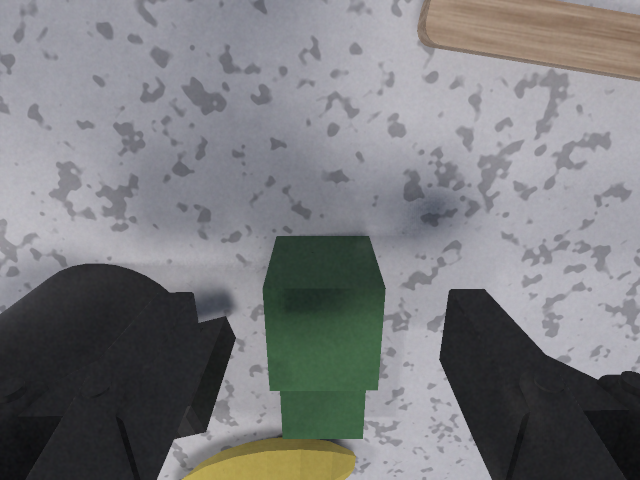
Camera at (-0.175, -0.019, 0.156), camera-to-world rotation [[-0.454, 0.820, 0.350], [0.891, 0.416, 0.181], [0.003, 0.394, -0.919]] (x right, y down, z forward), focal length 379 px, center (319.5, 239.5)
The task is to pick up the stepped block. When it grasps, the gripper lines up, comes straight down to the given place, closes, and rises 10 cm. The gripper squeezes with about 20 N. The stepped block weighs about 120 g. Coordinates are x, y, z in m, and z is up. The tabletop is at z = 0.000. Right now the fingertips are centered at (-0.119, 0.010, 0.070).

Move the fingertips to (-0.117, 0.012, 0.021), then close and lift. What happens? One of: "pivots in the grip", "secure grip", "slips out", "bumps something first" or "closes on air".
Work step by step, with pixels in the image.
Open fingertips: (238, 258) and (407, 256)
Their height above the table: 0.021 m
Way in: clear.
The fingers overlap it by 0.025 m from their tips.
Width at the pads: 0.041 m
Once gripped, the pads press on it head-on.
Weight: about 120 g
Center of mass: (323, 335), 0.037 m horizontally from the middle of where it's gripped
The pads can hold that.
Answer: secure grip
